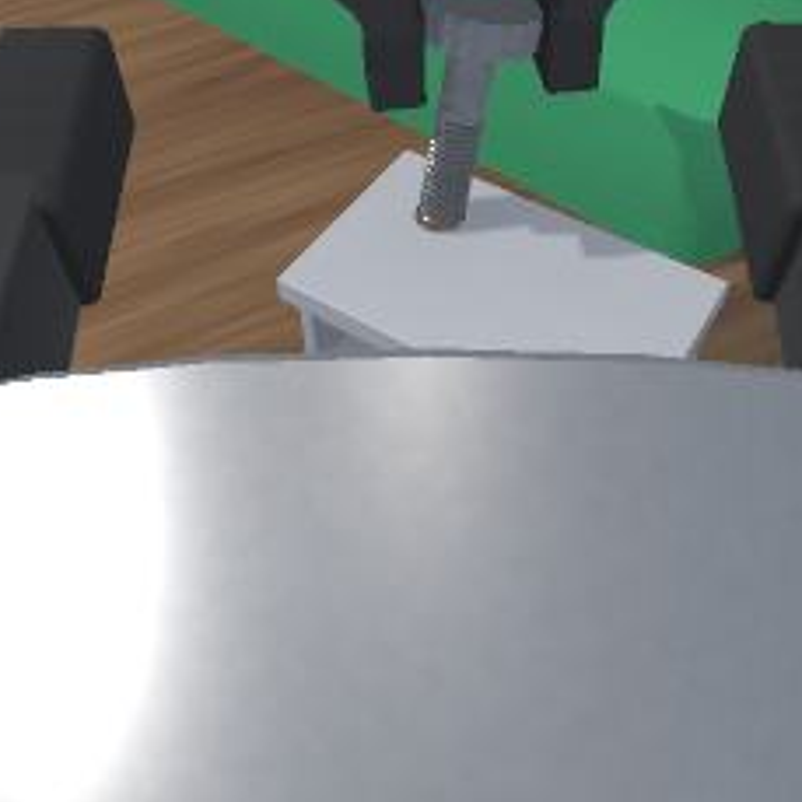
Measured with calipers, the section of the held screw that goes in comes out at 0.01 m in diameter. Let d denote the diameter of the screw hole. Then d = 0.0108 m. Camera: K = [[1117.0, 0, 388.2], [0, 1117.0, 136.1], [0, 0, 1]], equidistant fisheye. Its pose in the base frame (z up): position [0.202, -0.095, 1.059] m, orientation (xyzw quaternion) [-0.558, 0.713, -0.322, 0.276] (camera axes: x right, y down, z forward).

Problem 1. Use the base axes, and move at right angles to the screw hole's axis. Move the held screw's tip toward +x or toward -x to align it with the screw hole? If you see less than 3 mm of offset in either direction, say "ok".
ok

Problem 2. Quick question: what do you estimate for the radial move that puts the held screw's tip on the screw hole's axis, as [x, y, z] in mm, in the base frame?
[1.2, -0.2, 0.0]

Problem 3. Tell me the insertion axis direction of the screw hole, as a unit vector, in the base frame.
[0.00, 0.00, -1.00]

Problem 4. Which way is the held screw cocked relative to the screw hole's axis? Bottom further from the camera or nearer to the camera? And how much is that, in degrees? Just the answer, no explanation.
nearer, 11°

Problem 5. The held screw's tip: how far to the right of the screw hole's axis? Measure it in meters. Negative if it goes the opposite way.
+0.0001
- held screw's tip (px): (440, 214)
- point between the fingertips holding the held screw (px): (480, 79)
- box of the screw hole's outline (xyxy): [414, 197, 465, 232]
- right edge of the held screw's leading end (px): (463, 217)
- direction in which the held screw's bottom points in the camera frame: [-0.14, 0.86, 0.49]
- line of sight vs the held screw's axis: 57°
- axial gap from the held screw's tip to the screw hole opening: 0.0013 m
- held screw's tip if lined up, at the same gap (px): (440, 210)
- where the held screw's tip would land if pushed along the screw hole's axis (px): (440, 218)
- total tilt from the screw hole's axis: 14°
